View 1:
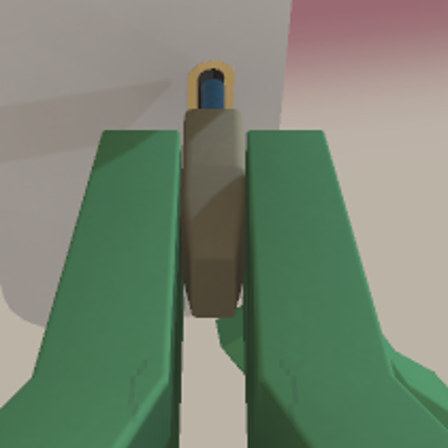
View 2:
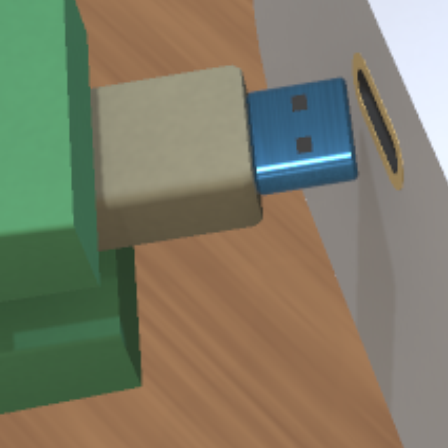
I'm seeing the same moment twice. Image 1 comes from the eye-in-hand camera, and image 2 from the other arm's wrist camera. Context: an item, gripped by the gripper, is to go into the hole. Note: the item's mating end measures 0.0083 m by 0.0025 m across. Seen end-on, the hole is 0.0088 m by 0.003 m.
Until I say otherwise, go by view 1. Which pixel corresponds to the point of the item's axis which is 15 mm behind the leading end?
(213, 197)
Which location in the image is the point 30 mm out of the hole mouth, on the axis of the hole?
(263, 336)
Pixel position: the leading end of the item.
(213, 109)
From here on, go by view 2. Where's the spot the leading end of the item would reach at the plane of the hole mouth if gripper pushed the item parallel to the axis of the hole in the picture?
(378, 121)
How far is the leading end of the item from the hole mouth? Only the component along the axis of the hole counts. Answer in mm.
1.9 mm
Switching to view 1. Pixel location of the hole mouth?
(210, 97)
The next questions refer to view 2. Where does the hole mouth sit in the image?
(377, 120)
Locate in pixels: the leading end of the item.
(352, 127)
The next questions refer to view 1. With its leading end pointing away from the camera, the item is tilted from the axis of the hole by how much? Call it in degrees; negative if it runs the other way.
14
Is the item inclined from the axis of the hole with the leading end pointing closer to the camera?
No
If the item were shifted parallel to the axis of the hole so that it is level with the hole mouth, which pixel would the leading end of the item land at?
(210, 97)
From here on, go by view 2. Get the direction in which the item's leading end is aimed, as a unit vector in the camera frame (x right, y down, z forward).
[0.99, -0.14, -0.08]
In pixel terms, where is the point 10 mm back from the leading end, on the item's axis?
(209, 151)
